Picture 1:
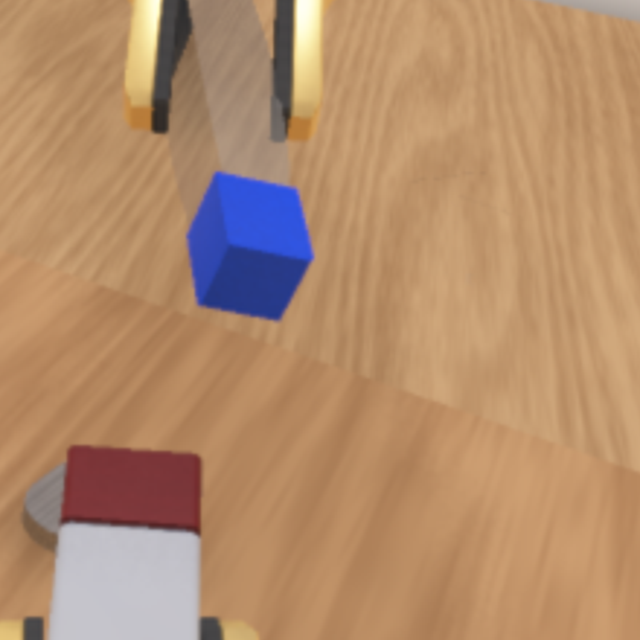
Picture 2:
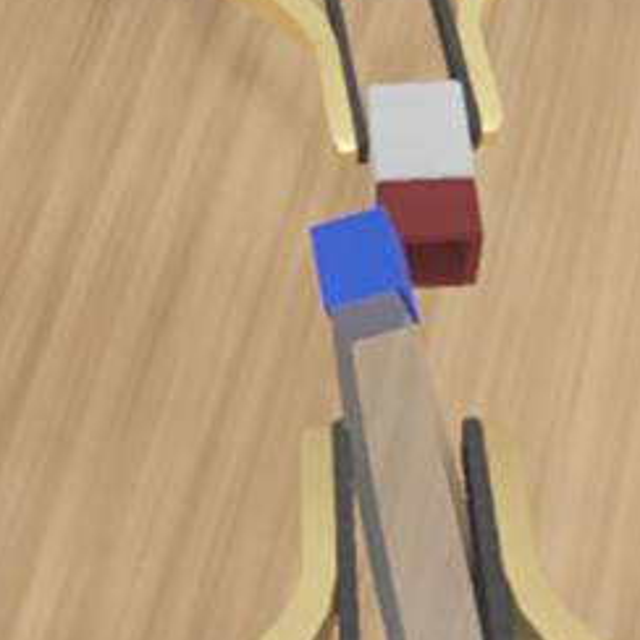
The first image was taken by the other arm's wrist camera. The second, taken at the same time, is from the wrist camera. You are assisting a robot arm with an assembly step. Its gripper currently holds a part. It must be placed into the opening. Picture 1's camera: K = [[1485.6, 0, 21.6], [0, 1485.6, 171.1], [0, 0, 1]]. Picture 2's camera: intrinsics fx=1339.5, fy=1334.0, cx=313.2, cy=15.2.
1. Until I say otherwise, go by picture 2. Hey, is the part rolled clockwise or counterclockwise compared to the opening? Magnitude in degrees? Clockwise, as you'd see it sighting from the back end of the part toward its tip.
counterclockwise, 16.0°

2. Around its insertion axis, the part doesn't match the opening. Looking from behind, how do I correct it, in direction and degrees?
Clockwise by 16.0°

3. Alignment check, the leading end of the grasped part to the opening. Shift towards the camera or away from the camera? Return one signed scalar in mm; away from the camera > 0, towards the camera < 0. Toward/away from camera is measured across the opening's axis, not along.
+22.8

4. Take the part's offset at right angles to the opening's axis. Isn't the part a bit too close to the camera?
Yes

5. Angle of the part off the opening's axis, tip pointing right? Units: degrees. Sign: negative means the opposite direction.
-6.6

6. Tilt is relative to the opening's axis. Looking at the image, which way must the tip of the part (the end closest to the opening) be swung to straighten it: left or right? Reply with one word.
right

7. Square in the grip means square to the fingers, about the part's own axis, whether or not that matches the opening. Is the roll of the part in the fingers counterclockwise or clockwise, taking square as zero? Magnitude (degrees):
counterclockwise, 16.0°
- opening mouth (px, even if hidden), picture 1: (132, 492)
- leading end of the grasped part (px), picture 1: (255, 284)
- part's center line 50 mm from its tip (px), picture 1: (201, 10)
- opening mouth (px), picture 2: (430, 262)
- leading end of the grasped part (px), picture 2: (355, 233)
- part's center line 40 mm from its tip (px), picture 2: (429, 579)
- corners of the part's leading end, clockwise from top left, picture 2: (310, 226), (380, 205), (398, 241), (330, 261)
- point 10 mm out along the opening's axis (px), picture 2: (438, 329)
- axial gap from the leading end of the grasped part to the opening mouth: 9.1 mm
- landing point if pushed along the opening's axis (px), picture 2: (350, 170)
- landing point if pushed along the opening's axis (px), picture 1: (257, 349)

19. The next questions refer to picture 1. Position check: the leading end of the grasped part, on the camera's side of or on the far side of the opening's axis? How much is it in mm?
camera's side, 21.4 mm

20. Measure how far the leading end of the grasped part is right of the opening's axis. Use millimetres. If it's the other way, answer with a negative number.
+11.9

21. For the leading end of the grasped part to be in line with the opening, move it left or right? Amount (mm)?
left, 11.9 mm

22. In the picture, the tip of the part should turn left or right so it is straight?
left

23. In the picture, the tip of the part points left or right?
right
